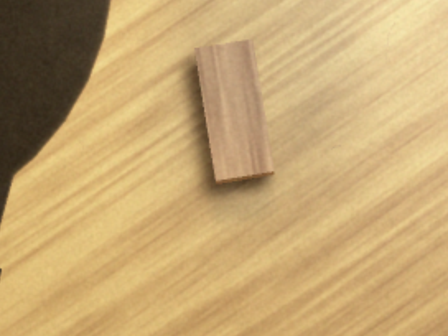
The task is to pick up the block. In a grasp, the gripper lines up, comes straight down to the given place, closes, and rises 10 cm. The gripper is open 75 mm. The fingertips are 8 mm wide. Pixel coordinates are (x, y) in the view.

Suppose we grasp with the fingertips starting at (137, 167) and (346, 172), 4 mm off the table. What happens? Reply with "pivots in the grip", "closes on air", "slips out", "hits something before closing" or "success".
success
